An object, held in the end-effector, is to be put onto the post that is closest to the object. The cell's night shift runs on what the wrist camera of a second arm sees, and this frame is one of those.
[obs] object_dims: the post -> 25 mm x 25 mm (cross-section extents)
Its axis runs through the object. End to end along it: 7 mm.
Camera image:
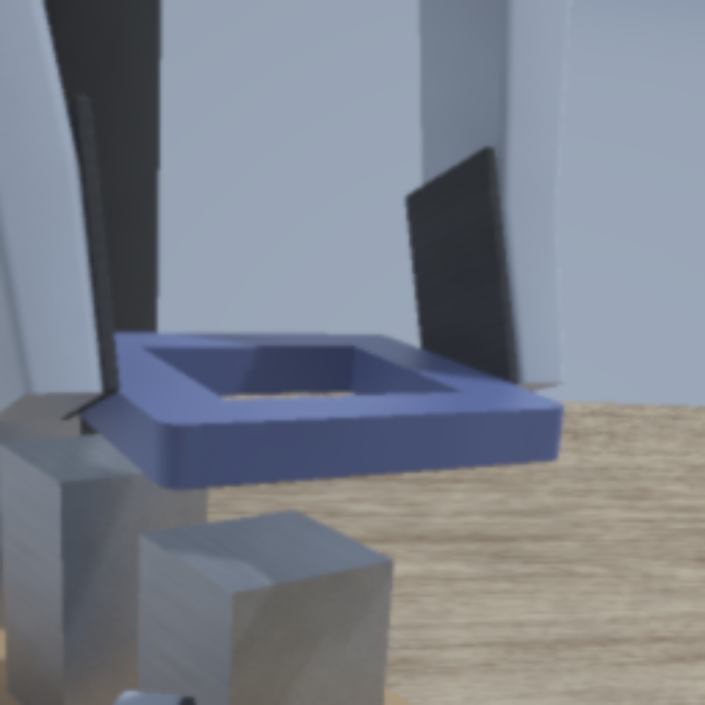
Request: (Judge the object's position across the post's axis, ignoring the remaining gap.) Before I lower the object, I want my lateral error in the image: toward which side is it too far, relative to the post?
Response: The right.

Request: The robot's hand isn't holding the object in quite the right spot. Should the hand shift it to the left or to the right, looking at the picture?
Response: It should shift it to the left.

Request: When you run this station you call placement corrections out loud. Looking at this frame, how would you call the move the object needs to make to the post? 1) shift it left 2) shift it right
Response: 1

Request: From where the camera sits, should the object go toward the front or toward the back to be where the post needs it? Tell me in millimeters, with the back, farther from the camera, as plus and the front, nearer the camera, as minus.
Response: +9 mm
